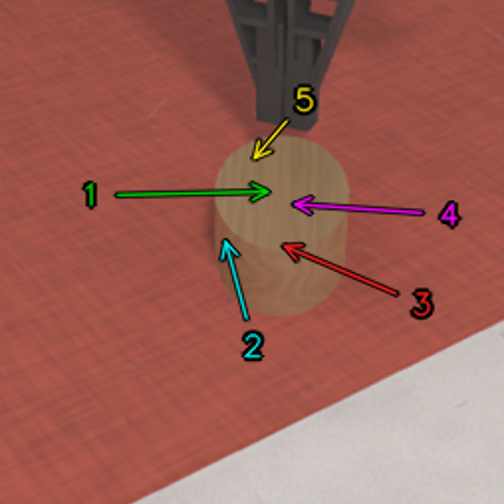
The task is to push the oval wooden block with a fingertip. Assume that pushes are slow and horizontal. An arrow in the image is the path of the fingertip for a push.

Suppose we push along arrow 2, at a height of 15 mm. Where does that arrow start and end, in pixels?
From (246, 318) to (225, 241)

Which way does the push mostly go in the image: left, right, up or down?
up

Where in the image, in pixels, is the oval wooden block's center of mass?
(281, 220)

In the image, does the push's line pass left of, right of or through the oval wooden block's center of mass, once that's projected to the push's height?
Left of it

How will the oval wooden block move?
It slides, and turns clockwise by about 10° (seen from above).
